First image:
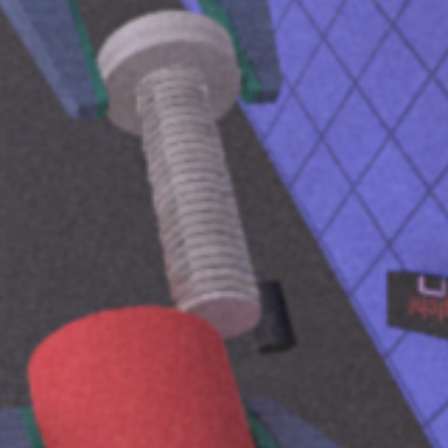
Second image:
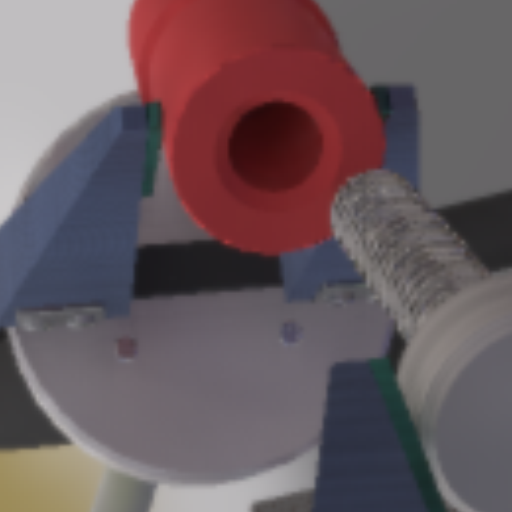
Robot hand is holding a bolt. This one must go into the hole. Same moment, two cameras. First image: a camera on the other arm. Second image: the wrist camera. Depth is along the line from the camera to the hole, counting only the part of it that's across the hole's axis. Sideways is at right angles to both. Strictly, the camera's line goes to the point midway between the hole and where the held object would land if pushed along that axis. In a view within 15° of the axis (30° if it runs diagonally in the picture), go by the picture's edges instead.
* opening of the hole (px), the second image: [278, 152]
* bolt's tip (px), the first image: [219, 318]
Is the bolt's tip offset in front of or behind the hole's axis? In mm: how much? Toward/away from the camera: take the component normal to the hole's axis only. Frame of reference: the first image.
4.6 mm in front
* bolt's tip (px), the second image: [373, 211]
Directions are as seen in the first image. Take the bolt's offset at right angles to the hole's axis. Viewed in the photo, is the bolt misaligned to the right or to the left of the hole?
Right
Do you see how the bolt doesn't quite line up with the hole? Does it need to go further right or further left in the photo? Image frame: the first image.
It needs to go further left.
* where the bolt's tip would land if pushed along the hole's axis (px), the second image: [372, 209]
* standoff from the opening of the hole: 0.5 mm
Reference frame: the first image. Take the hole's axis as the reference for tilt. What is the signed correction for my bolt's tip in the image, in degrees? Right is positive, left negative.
3.9°
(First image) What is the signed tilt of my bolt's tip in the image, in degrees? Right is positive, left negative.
-3.9°
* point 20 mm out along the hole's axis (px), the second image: [307, 213]
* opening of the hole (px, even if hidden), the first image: [124, 358]
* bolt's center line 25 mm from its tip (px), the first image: [189, 179]
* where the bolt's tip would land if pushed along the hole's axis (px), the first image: [220, 322]
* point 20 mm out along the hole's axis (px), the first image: [99, 245]
